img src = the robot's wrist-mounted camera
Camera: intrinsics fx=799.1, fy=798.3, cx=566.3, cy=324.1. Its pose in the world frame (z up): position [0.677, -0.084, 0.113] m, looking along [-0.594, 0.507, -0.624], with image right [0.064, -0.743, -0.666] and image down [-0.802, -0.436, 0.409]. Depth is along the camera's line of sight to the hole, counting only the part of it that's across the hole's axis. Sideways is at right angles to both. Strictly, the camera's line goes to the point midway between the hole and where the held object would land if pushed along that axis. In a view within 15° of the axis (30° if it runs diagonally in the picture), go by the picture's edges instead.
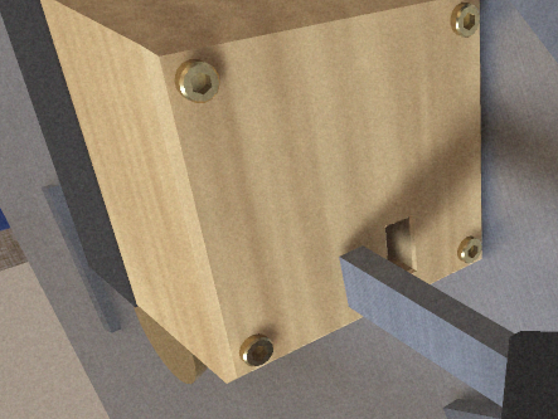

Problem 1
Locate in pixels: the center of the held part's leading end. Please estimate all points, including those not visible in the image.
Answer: (355, 276)
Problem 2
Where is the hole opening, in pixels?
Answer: (401, 249)
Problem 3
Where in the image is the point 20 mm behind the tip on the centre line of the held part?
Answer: (427, 320)
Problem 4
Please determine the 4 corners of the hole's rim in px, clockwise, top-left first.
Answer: (387, 228), (411, 218), (414, 269), (391, 280)
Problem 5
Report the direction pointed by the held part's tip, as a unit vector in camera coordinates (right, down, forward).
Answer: [-0.75, -0.41, 0.52]
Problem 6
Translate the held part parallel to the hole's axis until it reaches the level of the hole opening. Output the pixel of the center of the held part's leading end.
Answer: (351, 273)
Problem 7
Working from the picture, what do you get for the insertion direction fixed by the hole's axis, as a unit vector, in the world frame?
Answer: [-0.01, 1.00, 0.00]
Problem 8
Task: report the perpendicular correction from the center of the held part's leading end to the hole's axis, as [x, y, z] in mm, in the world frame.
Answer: [0.4, 0.0, -11.6]
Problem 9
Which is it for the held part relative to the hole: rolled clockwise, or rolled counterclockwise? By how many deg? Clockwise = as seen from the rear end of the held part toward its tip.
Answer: 3° counterclockwise
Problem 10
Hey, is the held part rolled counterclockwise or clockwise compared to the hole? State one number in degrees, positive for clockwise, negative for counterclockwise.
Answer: -3
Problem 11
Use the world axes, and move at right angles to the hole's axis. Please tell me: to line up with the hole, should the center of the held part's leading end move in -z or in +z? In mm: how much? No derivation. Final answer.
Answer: 11.6 mm -z
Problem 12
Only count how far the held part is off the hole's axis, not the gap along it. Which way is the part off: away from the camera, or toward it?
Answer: toward
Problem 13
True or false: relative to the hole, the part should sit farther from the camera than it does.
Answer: True
